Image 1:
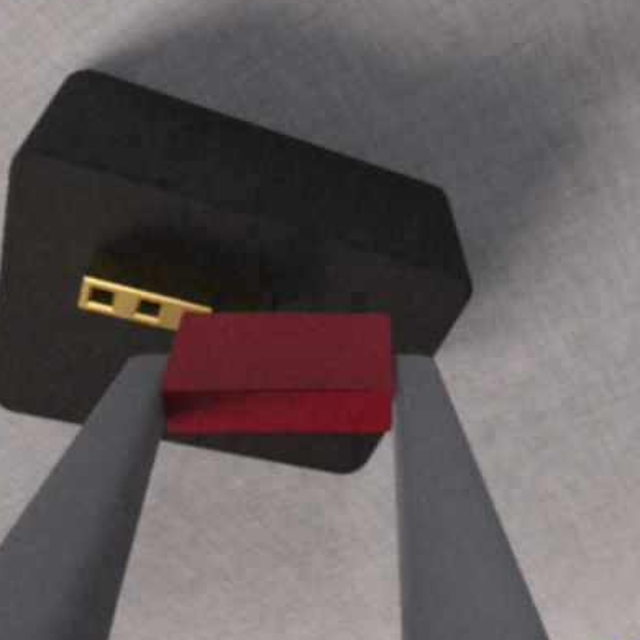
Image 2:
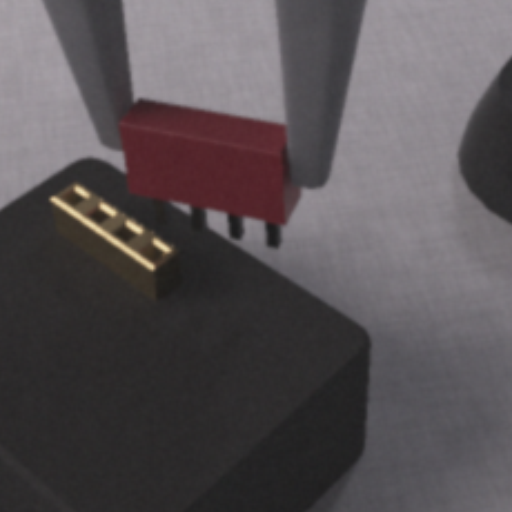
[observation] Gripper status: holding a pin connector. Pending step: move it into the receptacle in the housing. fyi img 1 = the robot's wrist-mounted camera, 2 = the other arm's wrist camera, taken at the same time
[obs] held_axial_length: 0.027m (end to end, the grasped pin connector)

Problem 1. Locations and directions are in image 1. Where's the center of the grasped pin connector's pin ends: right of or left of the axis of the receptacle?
Right
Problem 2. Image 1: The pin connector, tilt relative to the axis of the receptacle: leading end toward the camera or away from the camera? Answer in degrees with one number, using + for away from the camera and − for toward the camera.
0.5
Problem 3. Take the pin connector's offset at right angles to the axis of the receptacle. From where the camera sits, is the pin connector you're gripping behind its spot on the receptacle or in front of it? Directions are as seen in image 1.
In front
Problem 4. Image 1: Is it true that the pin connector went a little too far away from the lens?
No
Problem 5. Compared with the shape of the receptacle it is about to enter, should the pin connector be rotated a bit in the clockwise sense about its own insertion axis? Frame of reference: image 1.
Yes
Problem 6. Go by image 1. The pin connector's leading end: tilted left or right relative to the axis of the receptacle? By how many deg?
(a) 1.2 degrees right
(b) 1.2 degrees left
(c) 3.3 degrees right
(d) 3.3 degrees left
c
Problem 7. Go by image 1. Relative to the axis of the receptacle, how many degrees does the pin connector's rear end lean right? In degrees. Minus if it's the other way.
-3.3
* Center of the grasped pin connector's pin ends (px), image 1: (292, 297)
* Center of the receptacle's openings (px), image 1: (172, 315)
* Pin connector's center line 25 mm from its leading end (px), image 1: (279, 402)
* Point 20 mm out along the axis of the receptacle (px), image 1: (152, 399)
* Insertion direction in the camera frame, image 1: [-0.07, -0.65, 0.76]
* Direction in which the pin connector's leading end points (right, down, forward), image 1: [-0.02, -0.63, 0.77]
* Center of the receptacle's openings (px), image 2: (113, 222)
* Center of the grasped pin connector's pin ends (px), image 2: (218, 231)
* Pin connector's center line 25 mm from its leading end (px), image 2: (208, 133)
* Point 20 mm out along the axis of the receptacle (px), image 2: (104, 148)
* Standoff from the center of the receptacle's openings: 1 mm
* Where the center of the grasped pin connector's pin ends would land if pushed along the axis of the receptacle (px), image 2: (218, 235)
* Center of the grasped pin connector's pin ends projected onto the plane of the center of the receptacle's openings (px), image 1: (292, 294)
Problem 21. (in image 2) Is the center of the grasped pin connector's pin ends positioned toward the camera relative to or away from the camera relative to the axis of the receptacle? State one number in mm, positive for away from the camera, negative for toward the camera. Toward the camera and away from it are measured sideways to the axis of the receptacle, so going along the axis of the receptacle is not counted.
-6
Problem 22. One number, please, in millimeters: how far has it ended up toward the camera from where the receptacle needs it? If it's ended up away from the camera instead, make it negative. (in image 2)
+6 mm
